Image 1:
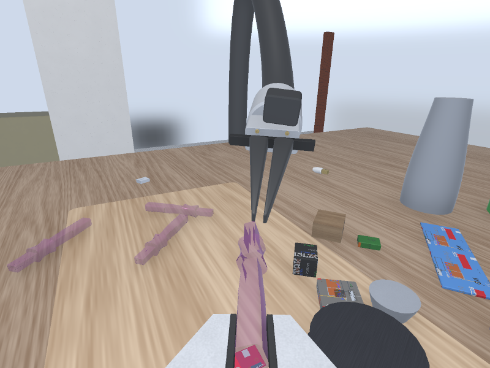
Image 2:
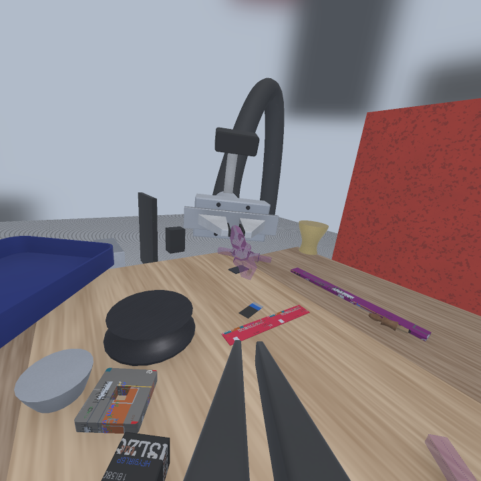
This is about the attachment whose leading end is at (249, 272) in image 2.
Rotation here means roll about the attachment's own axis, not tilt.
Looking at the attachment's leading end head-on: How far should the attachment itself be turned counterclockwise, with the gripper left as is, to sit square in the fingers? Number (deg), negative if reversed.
19.0
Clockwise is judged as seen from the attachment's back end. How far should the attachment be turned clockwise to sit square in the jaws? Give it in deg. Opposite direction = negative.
19.0
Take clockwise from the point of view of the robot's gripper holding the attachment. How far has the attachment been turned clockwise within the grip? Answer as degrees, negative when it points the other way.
-19.0
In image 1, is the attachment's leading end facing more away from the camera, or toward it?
away
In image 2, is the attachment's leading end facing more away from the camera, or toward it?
toward
